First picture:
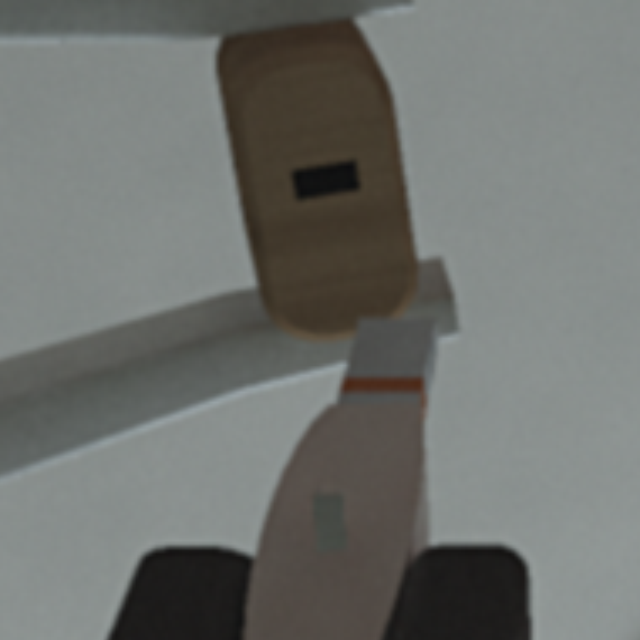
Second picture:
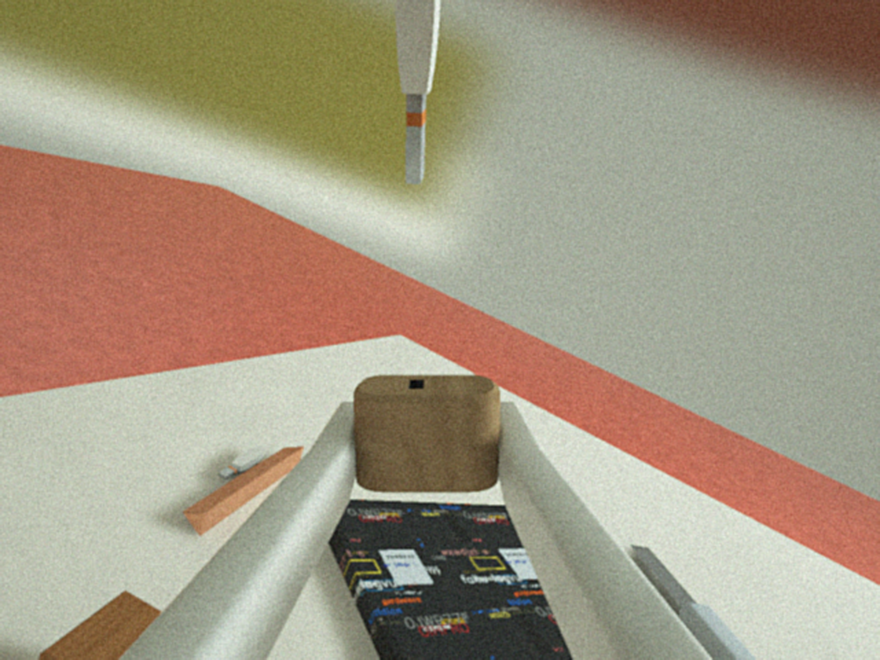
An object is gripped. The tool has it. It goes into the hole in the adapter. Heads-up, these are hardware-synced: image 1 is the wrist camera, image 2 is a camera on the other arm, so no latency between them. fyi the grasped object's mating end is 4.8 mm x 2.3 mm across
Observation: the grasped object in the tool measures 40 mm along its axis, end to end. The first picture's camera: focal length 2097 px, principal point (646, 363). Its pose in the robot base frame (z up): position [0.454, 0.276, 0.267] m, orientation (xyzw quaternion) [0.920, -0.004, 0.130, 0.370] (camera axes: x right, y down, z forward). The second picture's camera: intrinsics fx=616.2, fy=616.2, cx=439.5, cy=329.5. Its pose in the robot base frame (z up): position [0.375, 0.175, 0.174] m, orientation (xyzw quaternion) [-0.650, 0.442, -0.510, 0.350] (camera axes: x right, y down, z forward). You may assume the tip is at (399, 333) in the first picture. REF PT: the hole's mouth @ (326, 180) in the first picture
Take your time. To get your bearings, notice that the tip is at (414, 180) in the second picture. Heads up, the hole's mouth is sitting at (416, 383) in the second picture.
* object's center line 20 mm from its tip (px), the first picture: (360, 495)
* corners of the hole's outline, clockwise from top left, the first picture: (290, 170), (356, 159), (360, 190), (295, 201)
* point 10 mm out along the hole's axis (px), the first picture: (341, 222)
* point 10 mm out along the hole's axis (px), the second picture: (415, 323)
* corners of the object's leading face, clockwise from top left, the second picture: (409, 175), (423, 176), (420, 184), (405, 183)
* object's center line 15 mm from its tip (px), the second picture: (417, 74)
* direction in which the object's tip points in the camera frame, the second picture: [-0.04, 0.88, 0.47]
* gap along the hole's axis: 32.2 mm
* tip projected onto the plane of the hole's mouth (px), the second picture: (416, 381)
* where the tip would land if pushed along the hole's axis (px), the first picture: (339, 177)
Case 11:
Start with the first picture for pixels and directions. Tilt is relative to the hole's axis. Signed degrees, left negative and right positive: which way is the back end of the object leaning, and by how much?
-15°
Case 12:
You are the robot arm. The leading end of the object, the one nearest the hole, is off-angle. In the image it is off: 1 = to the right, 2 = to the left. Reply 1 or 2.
1
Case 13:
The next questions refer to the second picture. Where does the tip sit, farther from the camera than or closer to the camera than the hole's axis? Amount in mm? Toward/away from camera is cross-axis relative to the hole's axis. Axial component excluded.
1.0 mm farther
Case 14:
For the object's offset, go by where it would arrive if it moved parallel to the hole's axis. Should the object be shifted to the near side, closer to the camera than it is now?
Yes
